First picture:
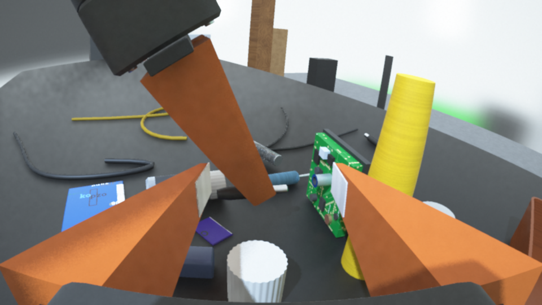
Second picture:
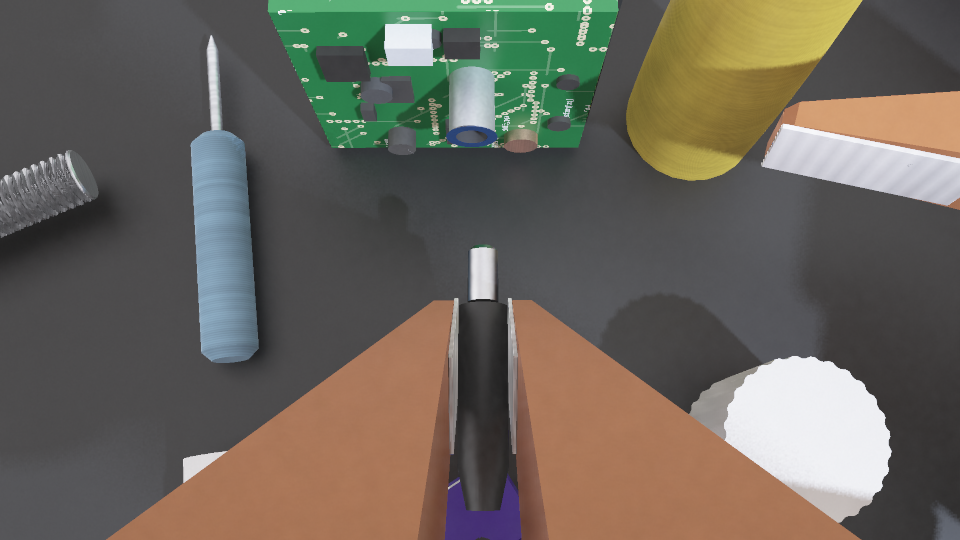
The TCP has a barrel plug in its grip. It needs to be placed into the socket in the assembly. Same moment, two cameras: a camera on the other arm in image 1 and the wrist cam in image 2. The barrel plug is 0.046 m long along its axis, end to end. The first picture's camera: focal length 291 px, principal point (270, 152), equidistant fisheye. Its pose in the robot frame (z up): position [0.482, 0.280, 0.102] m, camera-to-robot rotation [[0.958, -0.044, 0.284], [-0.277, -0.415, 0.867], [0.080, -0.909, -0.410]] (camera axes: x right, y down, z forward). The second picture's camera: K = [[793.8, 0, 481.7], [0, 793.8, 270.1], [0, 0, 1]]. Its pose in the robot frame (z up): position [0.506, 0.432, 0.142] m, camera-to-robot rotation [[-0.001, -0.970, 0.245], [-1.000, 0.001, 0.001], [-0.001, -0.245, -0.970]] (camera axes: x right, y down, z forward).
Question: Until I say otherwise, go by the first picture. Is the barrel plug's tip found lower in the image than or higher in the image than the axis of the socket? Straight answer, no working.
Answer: Lower
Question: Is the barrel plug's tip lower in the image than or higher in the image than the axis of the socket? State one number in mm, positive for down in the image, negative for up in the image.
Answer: 3.5
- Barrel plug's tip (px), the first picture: (287, 188)
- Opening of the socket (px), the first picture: (314, 180)
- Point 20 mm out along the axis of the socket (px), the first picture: (287, 183)
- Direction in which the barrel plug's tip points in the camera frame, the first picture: [0.96, -0.04, 0.28]
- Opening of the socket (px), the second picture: (471, 136)
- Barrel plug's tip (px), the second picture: (482, 247)
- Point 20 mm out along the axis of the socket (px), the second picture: (471, 240)
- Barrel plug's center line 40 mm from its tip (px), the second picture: (483, 474)
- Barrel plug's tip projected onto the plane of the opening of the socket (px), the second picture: (482, 143)
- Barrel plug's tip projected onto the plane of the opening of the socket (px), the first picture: (315, 186)
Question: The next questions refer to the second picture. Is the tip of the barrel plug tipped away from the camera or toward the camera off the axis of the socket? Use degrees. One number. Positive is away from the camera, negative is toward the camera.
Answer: 0
